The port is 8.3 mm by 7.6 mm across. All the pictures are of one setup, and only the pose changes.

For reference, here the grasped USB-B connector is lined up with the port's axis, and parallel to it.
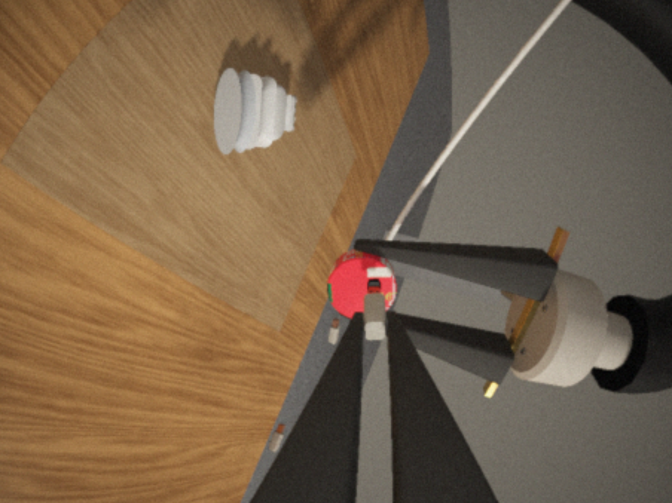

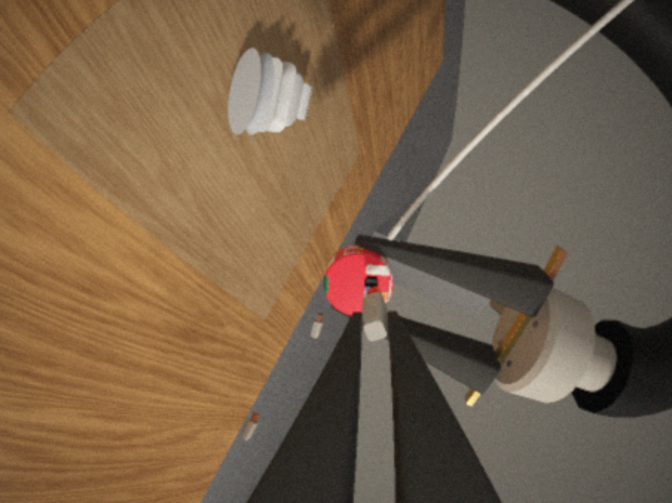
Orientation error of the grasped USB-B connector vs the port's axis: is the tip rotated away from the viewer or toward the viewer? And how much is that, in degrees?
0.0°
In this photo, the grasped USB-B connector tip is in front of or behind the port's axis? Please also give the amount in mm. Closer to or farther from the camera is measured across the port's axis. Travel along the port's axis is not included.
Behind, 1.7 mm
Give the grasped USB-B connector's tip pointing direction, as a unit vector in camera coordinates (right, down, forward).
[0.11, -0.43, 0.89]

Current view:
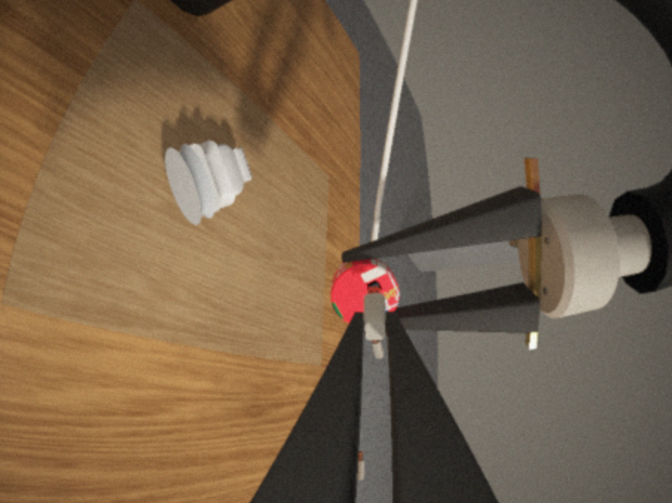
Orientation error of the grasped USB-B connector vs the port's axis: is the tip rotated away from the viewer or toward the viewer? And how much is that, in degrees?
Toward, 2.2°
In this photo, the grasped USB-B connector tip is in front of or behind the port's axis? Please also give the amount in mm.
In front, 1.7 mm
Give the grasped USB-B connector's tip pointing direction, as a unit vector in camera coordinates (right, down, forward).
[0.11, -0.43, 0.89]

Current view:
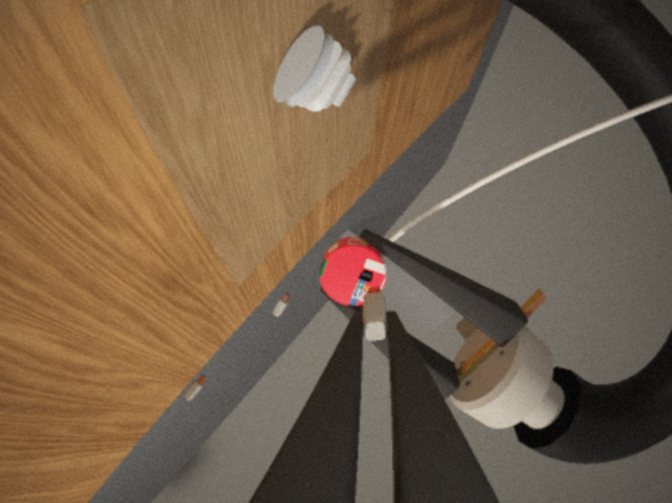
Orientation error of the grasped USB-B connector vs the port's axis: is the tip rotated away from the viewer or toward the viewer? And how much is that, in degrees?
Toward, 0.6°
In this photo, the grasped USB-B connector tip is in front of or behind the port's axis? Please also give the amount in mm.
Behind, 0.8 mm
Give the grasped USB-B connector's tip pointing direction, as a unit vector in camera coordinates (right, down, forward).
[0.12, -0.44, 0.89]

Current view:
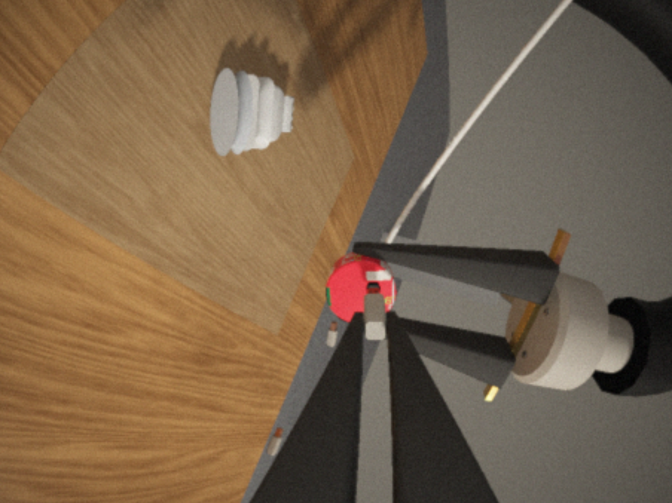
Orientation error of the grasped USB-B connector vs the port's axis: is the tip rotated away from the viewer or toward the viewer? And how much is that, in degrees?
Away, 0.3°
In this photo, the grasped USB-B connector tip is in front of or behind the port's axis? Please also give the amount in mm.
In front, 0.1 mm
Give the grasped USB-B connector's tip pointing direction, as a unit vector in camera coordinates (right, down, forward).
[0.10, -0.42, 0.90]
